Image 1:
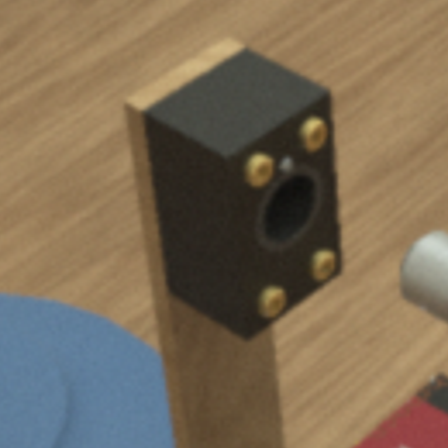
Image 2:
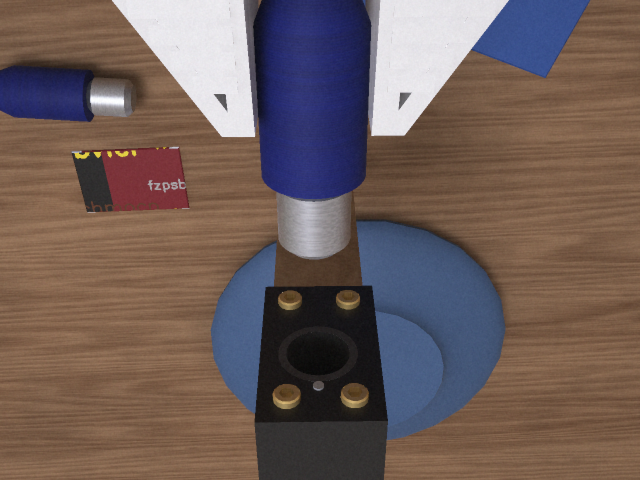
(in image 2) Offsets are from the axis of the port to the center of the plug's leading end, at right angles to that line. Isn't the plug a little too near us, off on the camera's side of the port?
Yes
